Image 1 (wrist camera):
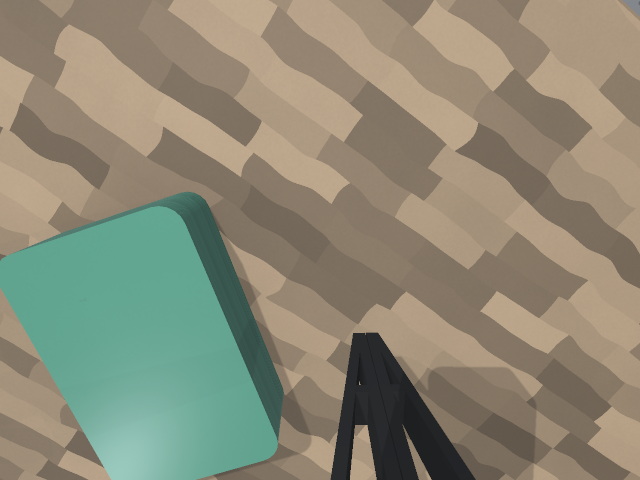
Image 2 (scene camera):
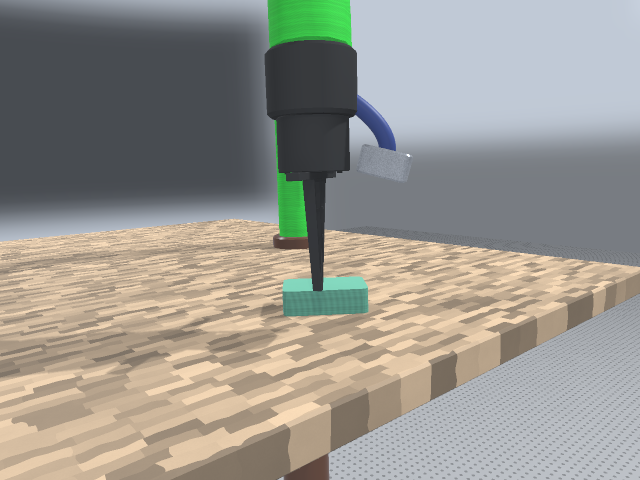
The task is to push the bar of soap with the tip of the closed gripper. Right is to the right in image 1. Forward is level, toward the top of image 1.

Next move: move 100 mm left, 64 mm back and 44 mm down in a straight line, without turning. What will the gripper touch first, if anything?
The bar of soap
